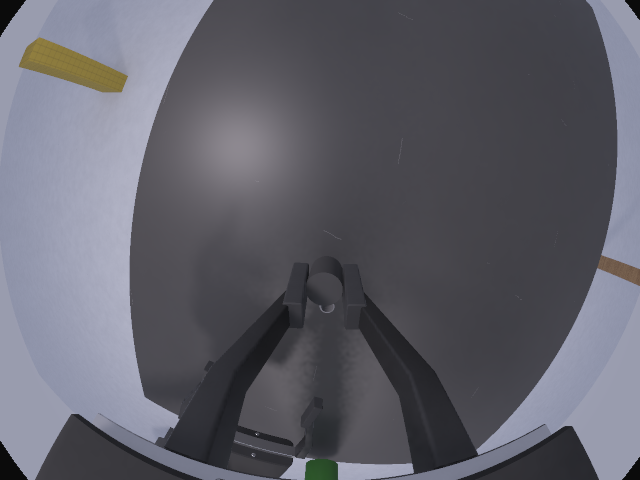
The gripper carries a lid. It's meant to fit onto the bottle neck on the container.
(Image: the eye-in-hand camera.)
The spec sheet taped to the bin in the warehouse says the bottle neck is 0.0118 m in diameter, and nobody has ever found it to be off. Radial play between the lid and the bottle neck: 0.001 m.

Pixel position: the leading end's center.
(326, 270)
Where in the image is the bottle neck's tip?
(327, 306)
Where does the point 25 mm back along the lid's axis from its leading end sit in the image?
(324, 289)
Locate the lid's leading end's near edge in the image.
(326, 255)
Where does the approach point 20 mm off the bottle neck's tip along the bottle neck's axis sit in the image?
(327, 319)
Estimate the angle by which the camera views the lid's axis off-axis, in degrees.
21°
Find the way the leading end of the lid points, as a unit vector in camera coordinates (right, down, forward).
[0.06, -0.23, 0.97]
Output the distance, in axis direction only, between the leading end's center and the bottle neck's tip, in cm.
3.7 cm
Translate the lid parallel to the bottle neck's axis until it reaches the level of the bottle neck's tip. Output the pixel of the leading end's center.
(326, 254)
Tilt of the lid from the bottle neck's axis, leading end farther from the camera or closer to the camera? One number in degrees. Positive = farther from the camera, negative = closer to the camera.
-2
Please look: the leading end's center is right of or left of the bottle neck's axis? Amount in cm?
0.0 cm
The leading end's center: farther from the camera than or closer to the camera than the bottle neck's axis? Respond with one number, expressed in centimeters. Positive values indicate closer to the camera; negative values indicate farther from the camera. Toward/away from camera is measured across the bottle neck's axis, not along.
4.3
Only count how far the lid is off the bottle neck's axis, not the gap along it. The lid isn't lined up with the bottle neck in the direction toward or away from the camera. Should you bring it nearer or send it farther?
Farther
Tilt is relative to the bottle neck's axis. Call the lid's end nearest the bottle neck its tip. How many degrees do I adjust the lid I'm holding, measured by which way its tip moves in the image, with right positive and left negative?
-3°
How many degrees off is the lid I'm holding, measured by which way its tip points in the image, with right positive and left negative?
3°
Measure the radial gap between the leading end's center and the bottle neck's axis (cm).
4.3 cm
